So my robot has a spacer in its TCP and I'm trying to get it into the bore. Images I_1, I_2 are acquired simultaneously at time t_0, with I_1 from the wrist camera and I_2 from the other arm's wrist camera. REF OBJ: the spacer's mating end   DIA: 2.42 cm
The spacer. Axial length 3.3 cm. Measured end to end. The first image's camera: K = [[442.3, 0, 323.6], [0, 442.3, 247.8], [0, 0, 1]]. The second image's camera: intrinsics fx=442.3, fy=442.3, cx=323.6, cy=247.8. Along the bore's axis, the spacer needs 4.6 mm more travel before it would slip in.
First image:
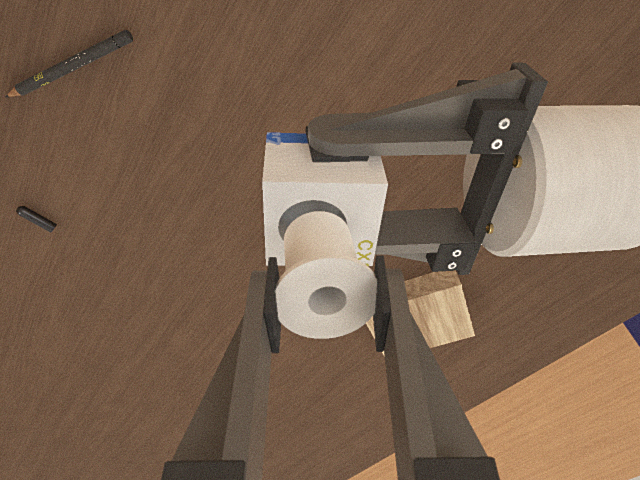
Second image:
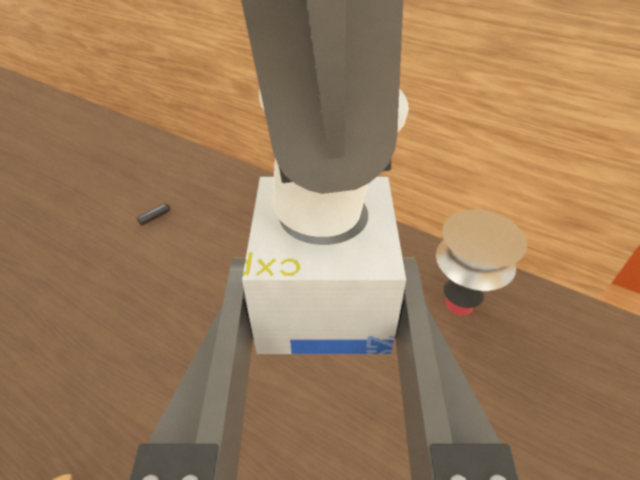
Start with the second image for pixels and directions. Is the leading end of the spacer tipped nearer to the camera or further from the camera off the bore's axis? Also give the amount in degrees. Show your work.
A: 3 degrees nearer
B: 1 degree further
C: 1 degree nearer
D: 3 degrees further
If it were straight, the spacer would be seen about 51° from end-on
It's seen about 48° from end-on
Its rear end leans 51 - 48 = 3° nearer to the camera, so its leading end points further from the camera
Final answer: D

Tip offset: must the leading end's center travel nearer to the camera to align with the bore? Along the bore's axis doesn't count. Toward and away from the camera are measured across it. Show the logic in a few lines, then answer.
The second image: leading end at (316, 204), bore at (323, 213)
The first image: leading end at (317, 240), bore at (312, 227)
Let g be the gap along the axis, d the offset away from the second image's camera, and s the offset to the right in the second image
s ≈ -1.9 mm
In the second image it looks 2.5 mm out along the axis: 0.76 g + 0.65 d + 0.01 s = 2.5
In the first image it looks 1.4 mm across the axis (right is positive): -1.0 d + 0.07 s = 1.4
Solving: g = 4.6 mm, d = -1.5 mm
Final answer: no

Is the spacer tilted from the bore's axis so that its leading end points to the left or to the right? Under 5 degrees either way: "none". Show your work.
Leading end at (316, 204)
10 mm back along its center line: (321, 175)
If it were straight, that would be at (316, 173)
The difference has a component of 5.2 px to the right
At about 3.91 px/mm, that's 5.2 / 3.91 = 1.3 mm
Its rear end leans asin(1.3 / 10) = 7° that way, so its leading end points to the left
Final answer: left
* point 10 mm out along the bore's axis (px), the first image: (313, 246)
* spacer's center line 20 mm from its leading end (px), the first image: (323, 275)
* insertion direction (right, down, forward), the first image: [-0.05, -0.69, 0.73]
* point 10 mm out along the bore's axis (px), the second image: (323, 184)
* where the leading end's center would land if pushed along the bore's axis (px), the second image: (317, 217)
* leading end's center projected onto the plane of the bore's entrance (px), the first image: (316, 231)
